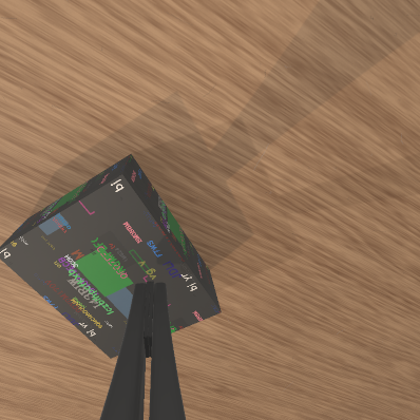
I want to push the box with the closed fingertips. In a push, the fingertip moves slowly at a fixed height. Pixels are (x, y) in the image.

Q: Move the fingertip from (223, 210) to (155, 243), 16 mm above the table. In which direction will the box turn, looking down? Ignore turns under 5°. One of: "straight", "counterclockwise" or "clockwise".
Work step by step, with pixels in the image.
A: In the image, it goes mostly left.
The center of mass is at (120, 263).
The push's line passes through the center of mass.
Pushing left, through the center of mass, slides it with almost no turn.
Answer: straight
